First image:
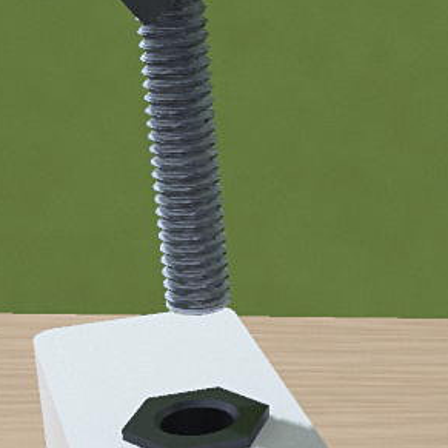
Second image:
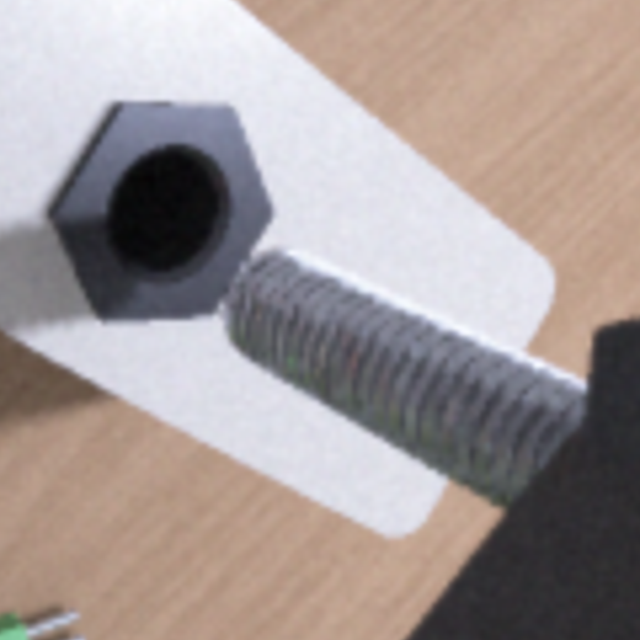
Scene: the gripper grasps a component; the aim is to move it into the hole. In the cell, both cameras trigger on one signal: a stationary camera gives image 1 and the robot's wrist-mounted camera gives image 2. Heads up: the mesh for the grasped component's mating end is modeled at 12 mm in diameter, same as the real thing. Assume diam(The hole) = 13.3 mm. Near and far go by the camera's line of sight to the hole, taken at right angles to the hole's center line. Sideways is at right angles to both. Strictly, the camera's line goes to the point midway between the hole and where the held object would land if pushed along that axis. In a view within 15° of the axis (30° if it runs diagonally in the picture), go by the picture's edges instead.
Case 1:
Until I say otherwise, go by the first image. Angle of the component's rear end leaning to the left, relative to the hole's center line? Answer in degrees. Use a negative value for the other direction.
+1
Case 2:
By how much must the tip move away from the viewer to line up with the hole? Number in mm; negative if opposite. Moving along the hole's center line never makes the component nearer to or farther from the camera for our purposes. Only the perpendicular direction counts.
-4
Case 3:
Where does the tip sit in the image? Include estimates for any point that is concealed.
(198, 304)
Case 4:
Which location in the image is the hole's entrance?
(196, 417)
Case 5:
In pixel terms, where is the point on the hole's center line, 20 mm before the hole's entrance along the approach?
(187, 314)
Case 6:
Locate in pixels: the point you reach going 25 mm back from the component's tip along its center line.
(186, 170)
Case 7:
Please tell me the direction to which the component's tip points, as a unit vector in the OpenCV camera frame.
[0.03, 0.92, 0.39]
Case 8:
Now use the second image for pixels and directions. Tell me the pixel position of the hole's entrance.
(169, 215)
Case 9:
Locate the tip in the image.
(271, 304)
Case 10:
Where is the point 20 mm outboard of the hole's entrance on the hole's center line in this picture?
(259, 262)
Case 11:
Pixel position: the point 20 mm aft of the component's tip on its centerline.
(388, 366)
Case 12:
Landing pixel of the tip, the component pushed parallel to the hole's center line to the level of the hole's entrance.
(179, 252)
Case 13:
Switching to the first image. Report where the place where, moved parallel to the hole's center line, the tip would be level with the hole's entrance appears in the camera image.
(207, 406)
